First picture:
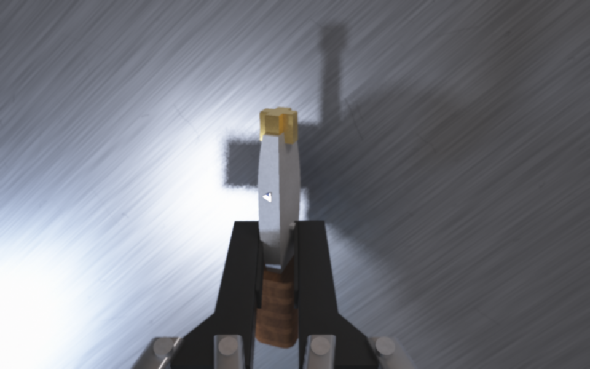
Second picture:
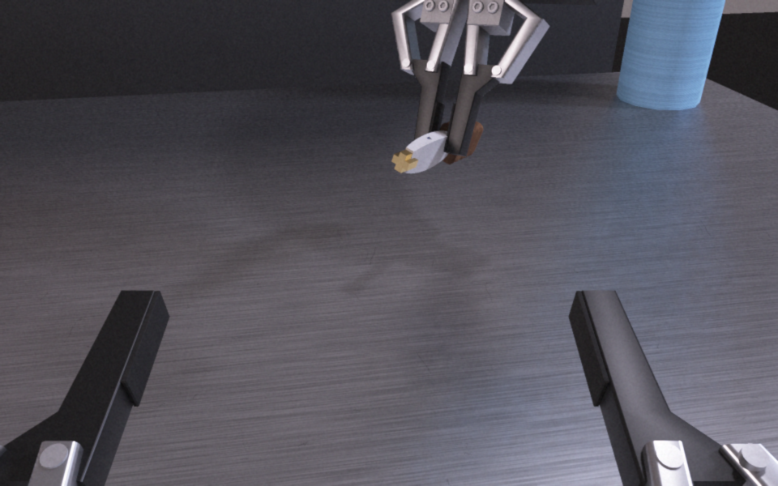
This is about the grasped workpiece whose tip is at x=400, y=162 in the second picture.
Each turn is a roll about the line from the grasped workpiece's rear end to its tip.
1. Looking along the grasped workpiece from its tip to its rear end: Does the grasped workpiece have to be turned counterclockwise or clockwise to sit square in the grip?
counterclockwise

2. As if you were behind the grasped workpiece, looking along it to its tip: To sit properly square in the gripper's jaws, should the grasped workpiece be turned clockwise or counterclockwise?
clockwise
